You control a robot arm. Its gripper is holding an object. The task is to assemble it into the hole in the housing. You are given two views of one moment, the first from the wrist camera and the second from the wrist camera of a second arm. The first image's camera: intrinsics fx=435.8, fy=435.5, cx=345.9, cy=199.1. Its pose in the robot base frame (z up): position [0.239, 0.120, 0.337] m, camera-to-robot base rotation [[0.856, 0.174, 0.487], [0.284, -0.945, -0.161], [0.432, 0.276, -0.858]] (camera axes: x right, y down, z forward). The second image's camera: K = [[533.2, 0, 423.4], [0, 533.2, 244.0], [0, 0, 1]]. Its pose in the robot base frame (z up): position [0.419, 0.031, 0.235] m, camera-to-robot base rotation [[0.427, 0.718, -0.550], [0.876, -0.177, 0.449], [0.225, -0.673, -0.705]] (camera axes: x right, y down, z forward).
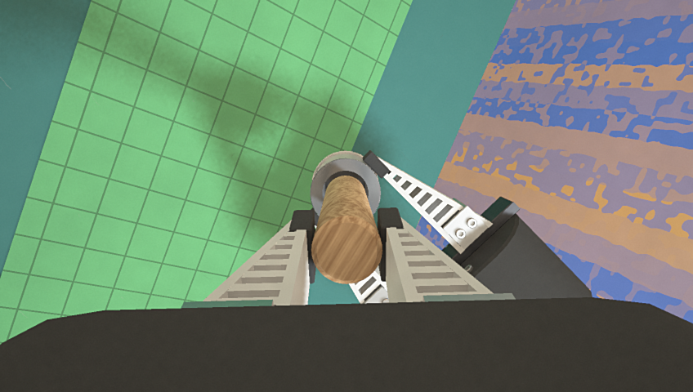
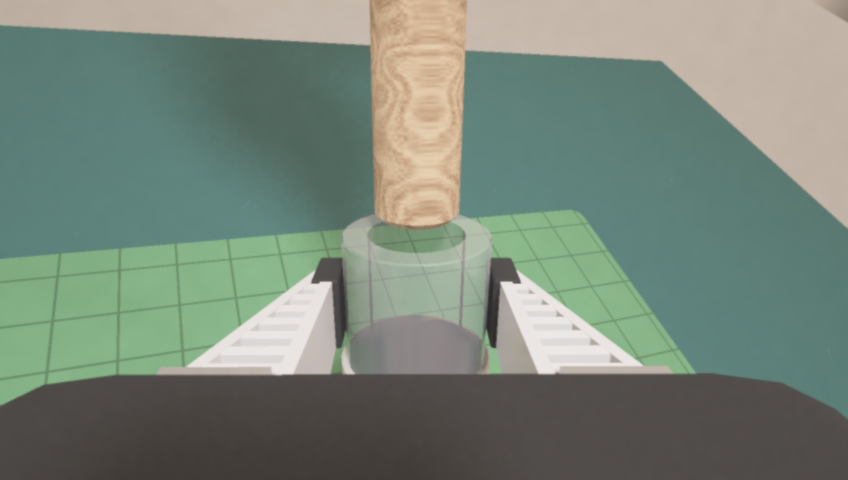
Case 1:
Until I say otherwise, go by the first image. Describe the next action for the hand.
It's lined up and straight, so slide it straight in.
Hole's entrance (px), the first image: (345, 193)
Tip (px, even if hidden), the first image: (345, 195)
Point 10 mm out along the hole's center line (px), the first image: (345, 196)
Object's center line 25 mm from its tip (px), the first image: (345, 204)
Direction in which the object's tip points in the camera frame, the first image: [-0.01, -0.17, 0.99]
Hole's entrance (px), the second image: (416, 233)
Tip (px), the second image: (416, 216)
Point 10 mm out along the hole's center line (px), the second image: (417, 193)
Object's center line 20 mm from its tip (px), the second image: (417, 132)
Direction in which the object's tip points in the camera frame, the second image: [-0.01, 0.92, 0.39]
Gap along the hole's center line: 4.2 mm
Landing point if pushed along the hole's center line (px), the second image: (416, 233)
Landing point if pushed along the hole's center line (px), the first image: (345, 193)
